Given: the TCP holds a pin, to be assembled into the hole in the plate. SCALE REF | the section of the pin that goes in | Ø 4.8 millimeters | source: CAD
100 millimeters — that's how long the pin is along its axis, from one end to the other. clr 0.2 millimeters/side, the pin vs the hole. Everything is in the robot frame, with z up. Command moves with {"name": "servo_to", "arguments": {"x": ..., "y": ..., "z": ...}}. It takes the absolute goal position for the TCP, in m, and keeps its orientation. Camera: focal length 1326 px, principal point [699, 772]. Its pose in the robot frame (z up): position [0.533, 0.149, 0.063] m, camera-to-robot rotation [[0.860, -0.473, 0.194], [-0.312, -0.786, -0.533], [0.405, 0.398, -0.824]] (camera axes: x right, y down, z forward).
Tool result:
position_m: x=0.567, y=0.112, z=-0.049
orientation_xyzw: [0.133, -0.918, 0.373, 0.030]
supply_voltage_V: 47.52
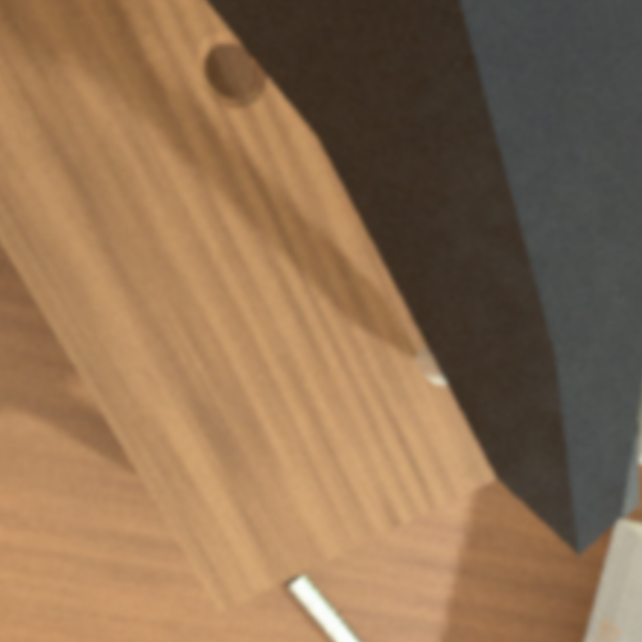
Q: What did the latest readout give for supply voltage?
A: 47.52 V
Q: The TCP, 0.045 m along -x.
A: {"name": "servo_to", "arguments": {"x": 0.522, "y": 0.112, "z": -0.049}}
